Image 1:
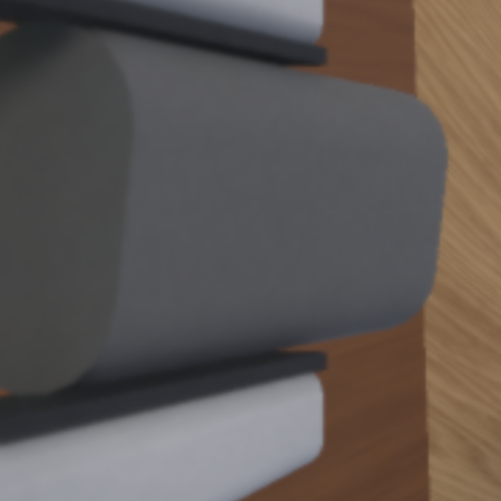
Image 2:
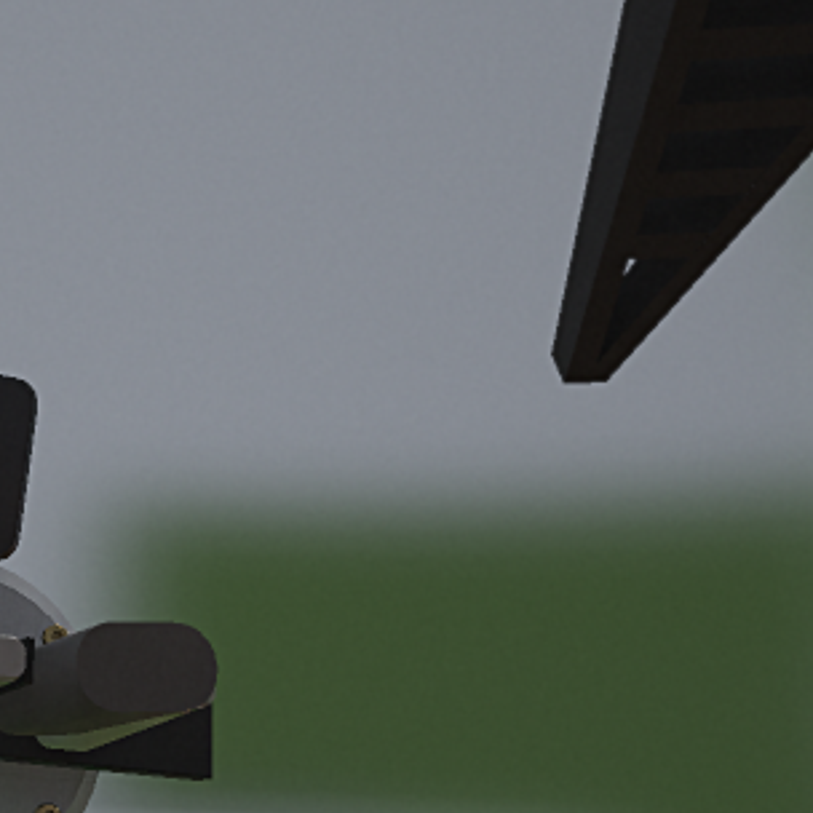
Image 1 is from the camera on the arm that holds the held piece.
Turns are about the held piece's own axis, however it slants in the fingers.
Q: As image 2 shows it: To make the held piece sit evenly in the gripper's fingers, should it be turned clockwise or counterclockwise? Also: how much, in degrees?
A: 6° clockwise

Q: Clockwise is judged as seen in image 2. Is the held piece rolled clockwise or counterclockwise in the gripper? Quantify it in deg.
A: 6° counterclockwise

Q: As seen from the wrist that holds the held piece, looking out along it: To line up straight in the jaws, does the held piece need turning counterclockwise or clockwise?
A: Counterclockwise

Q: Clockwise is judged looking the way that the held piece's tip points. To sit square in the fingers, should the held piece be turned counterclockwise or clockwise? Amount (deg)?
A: 6° counterclockwise

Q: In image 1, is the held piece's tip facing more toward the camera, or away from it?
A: Away
